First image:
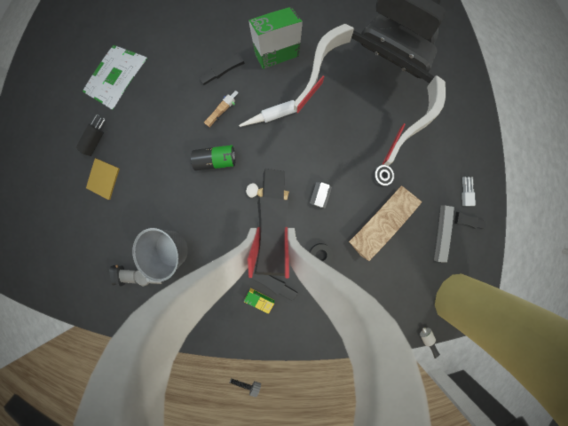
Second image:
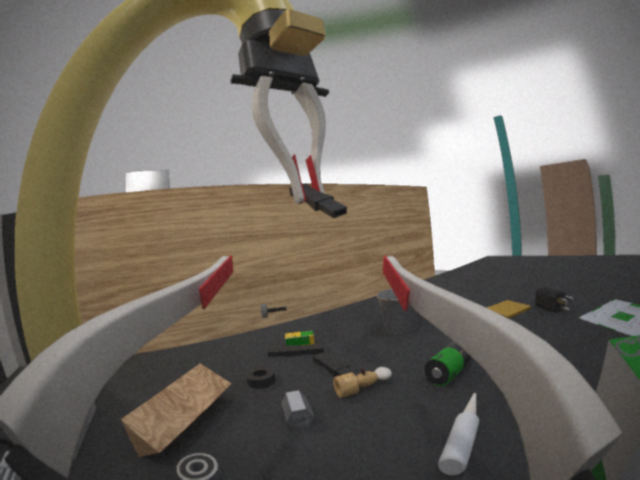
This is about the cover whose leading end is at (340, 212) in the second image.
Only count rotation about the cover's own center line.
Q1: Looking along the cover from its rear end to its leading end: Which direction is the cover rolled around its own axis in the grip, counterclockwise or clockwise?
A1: Clockwise
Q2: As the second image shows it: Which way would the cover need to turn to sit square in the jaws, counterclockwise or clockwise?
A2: Clockwise
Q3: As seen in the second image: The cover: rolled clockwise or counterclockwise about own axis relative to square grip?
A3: Counterclockwise
